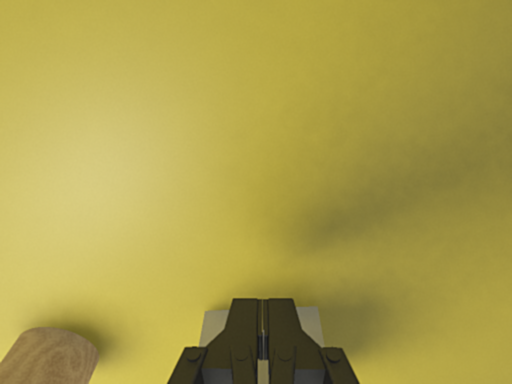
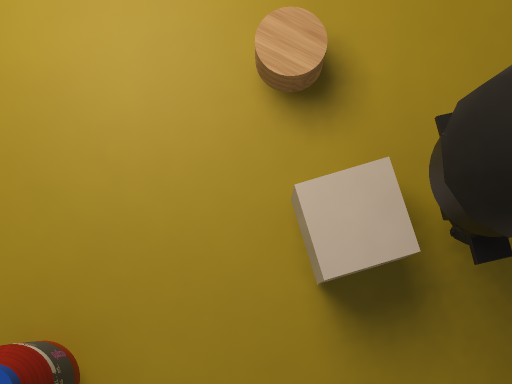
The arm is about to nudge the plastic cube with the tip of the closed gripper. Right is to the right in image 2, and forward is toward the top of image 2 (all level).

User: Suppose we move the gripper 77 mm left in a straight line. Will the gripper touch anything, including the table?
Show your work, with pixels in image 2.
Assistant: Path of the gripper's tip: [450, 200] to [328, 200]
Height above the table: 28 mm to 28 mm
After 24 mm, a finger hits the plastic cube at [412, 236].
Answer: Yes.
